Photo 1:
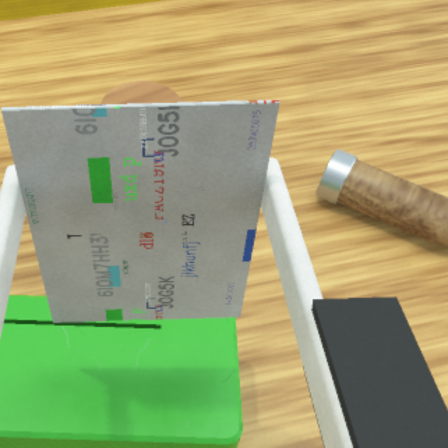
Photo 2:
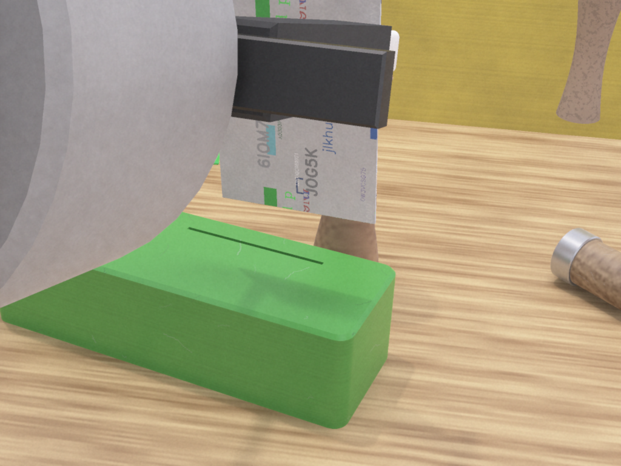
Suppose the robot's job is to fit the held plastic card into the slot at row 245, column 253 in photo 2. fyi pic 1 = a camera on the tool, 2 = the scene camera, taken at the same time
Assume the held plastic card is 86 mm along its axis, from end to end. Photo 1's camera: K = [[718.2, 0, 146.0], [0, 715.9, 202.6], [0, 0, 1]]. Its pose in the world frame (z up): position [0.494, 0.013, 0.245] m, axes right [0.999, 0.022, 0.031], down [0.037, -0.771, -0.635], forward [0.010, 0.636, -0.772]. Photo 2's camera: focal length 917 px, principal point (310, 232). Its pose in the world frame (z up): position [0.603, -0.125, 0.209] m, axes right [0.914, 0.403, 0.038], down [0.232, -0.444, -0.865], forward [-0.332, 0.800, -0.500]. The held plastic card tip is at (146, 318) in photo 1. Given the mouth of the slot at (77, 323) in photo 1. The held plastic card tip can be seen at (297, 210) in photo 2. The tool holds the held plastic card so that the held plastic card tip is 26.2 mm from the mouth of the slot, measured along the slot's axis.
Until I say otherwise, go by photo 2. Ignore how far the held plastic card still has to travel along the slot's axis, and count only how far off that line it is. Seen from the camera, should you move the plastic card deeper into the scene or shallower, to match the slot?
Deeper
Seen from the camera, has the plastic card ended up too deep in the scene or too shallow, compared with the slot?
Too shallow
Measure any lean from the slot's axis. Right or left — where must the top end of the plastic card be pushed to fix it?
It must be pushed to the right.
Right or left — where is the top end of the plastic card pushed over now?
It is pushed over to the left.
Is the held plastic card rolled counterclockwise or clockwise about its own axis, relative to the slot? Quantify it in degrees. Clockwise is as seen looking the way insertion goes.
Counterclockwise, 3°
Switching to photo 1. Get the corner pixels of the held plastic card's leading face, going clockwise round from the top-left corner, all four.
(57, 320), (235, 314), (235, 317), (57, 322)
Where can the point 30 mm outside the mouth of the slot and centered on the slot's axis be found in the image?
(73, 272)
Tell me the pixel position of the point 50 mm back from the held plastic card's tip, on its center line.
(143, 215)
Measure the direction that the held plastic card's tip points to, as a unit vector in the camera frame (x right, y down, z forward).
[0.01, 0.61, 0.79]
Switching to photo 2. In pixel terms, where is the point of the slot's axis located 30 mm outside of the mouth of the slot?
(254, 170)
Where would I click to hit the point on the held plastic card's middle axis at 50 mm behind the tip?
(293, 65)
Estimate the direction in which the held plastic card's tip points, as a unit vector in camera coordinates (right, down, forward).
[0.01, 0.86, 0.51]
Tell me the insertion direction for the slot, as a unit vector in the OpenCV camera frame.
[-0.04, 0.87, 0.50]
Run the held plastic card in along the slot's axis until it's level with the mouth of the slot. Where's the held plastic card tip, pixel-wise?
(294, 277)
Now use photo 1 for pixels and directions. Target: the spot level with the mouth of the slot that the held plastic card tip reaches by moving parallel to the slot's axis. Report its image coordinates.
(144, 360)
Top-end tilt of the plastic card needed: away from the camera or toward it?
The top end needs tilting 2° away from the camera.
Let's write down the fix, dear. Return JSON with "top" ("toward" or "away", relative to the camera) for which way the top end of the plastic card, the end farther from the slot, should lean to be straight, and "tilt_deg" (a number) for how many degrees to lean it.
{"top": "away", "tilt_deg": 2}
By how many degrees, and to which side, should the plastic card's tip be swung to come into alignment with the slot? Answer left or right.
3 degrees, left
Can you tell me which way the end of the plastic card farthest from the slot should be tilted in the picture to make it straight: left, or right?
Right
